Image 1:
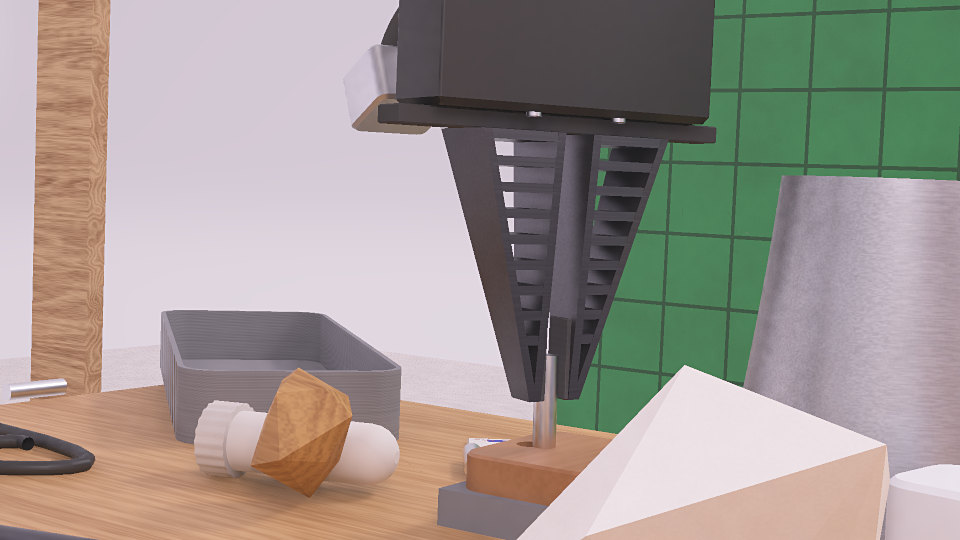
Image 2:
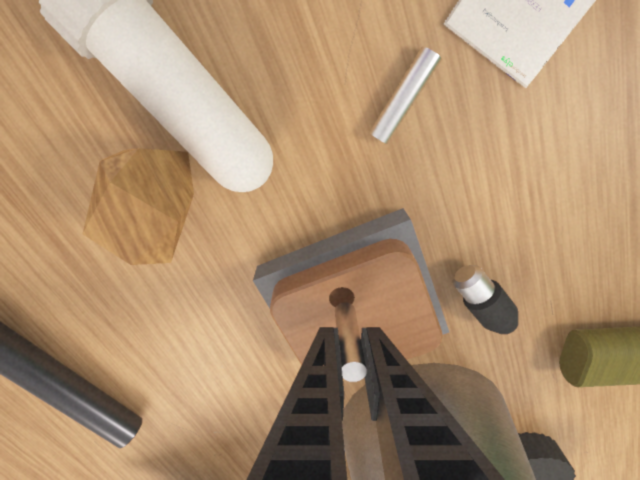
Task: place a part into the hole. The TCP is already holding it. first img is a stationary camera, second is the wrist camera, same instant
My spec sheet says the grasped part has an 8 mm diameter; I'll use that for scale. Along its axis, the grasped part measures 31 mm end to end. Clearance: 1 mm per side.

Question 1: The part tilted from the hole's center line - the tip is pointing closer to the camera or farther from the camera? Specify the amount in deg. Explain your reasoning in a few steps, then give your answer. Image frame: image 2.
If it were straight, the part would be seen about 38° from end-on
It's seen about 36° from end-on
Its back end leans 38 - 36 = 2° closer to the camera, so its tip points farther from the camera
Answer: farther, 2 degrees
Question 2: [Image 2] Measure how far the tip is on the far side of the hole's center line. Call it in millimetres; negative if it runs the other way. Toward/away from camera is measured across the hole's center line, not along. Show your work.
Image 2: tip at x=344, y=310, hole at x=341, y=298
Image 1: tip at x=543, y=446, hole at x=530, y=444
Let g be the gap along the axis, d the offset away from image 2's camera, and s the offset to the right in image 2
s ≈ 0.6 mm
In image 2 it looks 5.0 mm out along the axis: 0.58 g + 0.81 d = 5.0
In image 1 it looks -0.5 mm out along the axis: 0.98 g - 0.14 d + 0.13 s = -0.5
Solving: g = 0.3 mm, d = 6.0 mm
Answer: 6.0
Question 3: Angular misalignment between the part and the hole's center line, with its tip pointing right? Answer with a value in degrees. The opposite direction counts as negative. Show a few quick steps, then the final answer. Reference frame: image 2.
Tip at x=344, y=310
30 mm back along its center line: x=353, y=368
If it were straight, that would be at x=352, y=370
The difference has a component of 0.4 px right
At about 3.22 px/mm, that's 0.4 / 3.22 = 0.1 mm
Its back end leans asin(0.1 / 30) = 0° that way
Answer: 0
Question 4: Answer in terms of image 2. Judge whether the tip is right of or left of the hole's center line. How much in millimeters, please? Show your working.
Tip at x=344, y=310, hole at x=341, y=298
Gap along the axis ≈ 0.2 mm
Pushed straight in, it lands at x=344, y=310
Its miss has a component of 1.5 px right
Scale that way ≈ 2.6 px/mm
Offset = 1.5 / 2.6 = 0.6 mm
Answer: right, 0.6 mm
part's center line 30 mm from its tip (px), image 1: x=546, y=358
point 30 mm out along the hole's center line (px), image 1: x=534, y=357
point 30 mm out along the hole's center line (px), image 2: x=349, y=355
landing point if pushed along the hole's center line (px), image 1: x=543, y=447
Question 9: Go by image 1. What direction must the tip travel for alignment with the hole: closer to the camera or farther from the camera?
farther
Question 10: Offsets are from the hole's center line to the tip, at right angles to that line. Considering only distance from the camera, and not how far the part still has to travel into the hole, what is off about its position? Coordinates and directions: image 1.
It is too close to the camera
